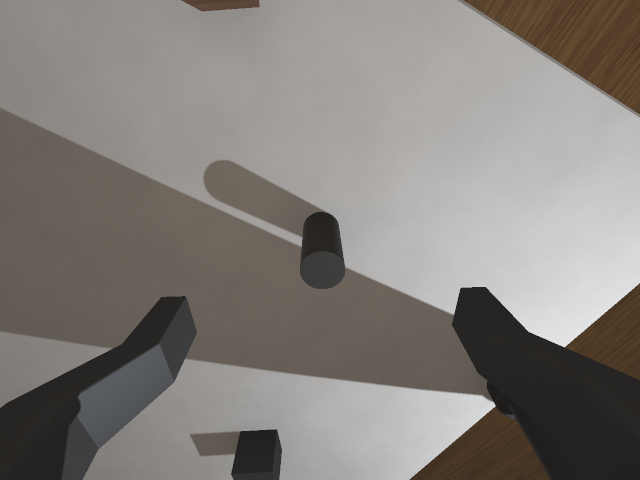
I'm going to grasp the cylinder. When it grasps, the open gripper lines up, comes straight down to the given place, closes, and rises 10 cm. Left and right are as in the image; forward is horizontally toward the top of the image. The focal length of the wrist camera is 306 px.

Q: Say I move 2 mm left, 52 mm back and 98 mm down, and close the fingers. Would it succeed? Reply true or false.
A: false

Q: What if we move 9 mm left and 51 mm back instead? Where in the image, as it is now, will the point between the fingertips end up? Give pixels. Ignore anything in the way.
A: (300, 405)

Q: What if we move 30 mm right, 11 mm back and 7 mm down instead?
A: (404, 320)

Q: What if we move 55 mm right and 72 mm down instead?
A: (420, 220)

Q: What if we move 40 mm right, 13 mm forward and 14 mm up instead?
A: (467, 310)
